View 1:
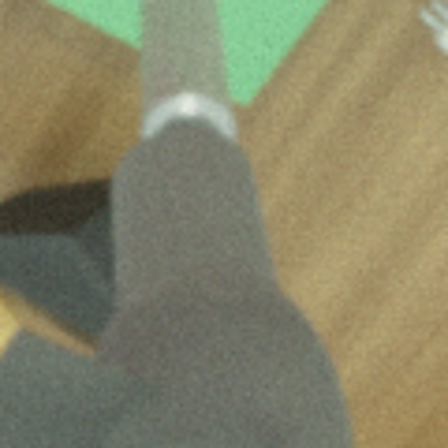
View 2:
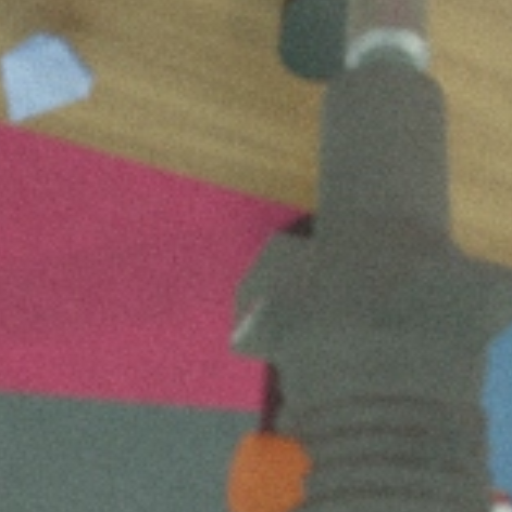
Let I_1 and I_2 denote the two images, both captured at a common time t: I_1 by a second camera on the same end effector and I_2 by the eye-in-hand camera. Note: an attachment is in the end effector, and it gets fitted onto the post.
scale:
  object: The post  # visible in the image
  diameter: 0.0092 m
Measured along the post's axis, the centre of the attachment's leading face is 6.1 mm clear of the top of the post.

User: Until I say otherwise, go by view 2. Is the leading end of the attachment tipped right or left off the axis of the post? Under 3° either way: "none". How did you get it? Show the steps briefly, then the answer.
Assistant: Leading end at (383, 103)
30 mm back along its center line: (383, 349)
If it were straight, that would be at (379, 343)
The difference has a component of 4.3 px right
At about 11.07 px/mm, that's 4.3 / 11.07 = 0.4 mm
Its back end leans asin(0.4 / 30) = 1° that way, so its leading end points left
Answer: none
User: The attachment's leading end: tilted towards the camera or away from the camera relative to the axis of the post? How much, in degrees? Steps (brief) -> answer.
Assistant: If it were straight, the attachment would be seen about 46° from end-on
It's seen about 48° from end-on
Its back end leans 48 - 46 = 2° away from the camera, so its leading end points towards the camera
Answer: towards, 2°
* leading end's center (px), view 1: (184, 185)
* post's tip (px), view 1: (189, 142)
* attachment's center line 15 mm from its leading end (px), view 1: (198, 297)
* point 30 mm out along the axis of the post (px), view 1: (206, 379)
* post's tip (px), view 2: (388, 67)
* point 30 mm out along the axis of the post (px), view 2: (384, 292)
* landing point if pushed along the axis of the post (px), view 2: (384, 63)
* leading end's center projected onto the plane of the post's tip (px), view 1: (181, 145)
